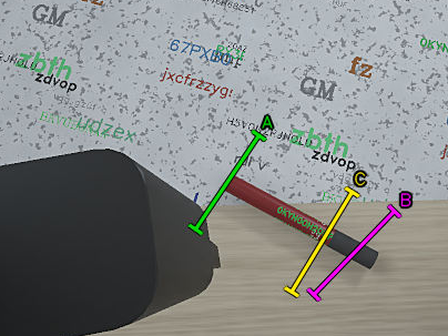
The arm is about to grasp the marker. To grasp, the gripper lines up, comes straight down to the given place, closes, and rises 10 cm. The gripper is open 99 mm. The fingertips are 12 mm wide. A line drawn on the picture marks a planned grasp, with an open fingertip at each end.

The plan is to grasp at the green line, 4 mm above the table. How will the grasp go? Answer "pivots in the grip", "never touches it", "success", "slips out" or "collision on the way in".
success
